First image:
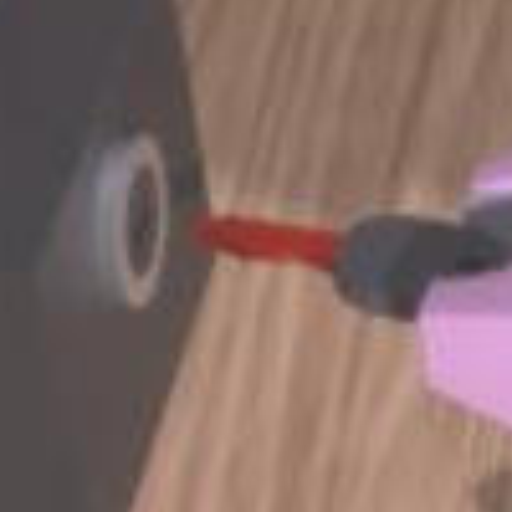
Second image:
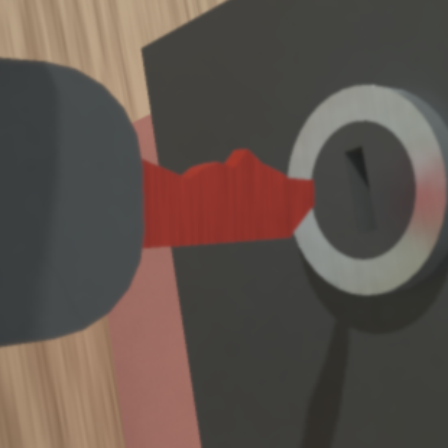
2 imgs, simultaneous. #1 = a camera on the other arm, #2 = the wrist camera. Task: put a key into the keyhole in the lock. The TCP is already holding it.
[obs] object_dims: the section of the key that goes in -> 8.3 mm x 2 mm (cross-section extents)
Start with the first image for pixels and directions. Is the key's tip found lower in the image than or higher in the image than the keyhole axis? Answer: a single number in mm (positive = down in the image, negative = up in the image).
0.8

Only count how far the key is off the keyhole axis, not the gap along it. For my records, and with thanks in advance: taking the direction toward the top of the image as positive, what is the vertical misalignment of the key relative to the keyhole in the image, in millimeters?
-0.8 mm

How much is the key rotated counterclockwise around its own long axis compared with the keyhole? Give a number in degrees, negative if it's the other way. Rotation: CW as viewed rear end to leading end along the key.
-13.3

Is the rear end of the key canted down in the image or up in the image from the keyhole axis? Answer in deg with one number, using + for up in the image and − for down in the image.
-5.0

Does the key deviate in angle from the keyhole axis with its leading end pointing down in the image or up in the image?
Up

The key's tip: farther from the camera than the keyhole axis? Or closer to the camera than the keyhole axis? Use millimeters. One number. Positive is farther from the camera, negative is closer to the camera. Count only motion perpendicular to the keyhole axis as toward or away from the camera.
0.7

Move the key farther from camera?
No

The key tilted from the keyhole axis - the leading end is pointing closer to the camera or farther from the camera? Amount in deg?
Closer, 4.3°

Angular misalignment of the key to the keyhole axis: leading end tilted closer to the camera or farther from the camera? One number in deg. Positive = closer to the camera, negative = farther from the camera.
4.3
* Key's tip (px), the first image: x=195, y=232
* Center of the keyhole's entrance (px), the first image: x=142, y=222
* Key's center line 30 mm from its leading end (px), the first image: x=433, y=271
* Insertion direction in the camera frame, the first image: [-0.99, -0.09, 0.14]
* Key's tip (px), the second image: x=307, y=192
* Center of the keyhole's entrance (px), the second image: x=360, y=190
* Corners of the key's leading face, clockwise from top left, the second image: x=300, y=179, x=313, y=179, x=314, y=205, x=301, y=205
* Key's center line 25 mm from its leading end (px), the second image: x=51, y=200
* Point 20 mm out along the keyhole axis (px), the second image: x=204, y=189
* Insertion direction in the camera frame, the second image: [0.60, -0.01, 0.80]
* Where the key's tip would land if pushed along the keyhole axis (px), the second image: x=353, y=192
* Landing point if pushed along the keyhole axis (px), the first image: x=143, y=229

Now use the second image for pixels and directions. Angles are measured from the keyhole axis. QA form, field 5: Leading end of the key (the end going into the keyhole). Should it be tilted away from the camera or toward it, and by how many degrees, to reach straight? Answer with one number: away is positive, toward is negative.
6.4°
